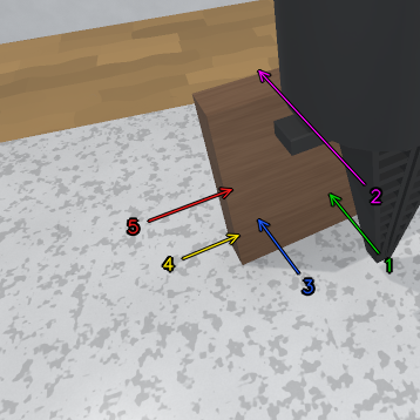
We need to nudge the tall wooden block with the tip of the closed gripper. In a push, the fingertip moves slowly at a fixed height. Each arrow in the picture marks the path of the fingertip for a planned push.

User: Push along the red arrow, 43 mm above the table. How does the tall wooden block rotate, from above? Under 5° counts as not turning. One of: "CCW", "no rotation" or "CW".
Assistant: no rotation

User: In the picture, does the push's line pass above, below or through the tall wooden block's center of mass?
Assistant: Through it

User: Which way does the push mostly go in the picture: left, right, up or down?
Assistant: right
